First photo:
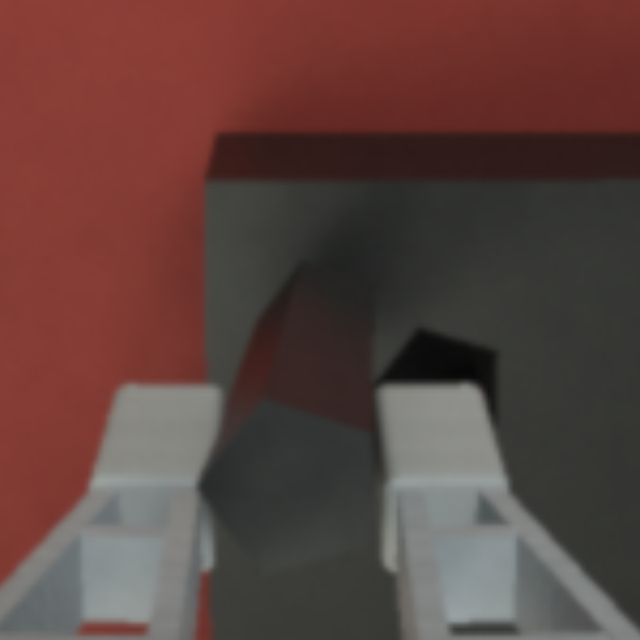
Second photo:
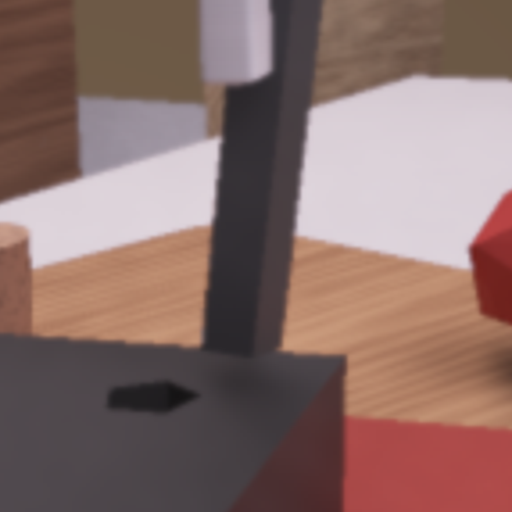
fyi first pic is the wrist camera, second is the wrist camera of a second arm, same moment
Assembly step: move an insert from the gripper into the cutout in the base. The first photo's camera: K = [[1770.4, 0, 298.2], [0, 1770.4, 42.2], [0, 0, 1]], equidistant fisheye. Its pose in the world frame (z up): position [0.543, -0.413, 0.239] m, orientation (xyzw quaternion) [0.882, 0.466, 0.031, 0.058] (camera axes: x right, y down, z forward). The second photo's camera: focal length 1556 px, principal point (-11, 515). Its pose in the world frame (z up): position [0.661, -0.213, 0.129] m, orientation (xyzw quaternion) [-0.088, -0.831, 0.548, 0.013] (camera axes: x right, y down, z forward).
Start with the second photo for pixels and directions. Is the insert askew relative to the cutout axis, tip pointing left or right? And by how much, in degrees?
6.5° left

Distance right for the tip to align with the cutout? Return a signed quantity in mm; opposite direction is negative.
-14

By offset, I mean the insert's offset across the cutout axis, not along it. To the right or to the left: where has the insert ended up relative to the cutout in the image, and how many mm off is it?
To the right, 14 mm

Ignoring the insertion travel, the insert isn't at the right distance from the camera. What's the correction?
Bring it closer to the camera.

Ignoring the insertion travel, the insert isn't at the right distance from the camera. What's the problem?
It's too far from the camera.
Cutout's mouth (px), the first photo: (439, 391)
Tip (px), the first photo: (321, 320)
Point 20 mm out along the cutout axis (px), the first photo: (454, 454)
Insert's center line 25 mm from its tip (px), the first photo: (313, 368)
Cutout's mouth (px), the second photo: (150, 397)
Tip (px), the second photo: (237, 345)
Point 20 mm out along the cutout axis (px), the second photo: (145, 271)
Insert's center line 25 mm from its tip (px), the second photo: (253, 187)
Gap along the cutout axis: 5 mm
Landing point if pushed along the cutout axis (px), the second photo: (237, 374)
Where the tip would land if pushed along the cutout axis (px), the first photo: (321, 308)

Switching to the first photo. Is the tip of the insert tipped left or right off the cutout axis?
Right

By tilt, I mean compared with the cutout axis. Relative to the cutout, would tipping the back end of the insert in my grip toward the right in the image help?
Yes

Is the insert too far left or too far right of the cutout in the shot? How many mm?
Left, 12 mm

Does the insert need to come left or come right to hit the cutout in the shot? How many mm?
Right, 12 mm

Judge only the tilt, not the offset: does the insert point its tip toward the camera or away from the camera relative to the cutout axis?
Away

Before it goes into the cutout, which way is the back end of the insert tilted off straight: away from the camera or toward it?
The back end is tilted 6.3° toward the camera.
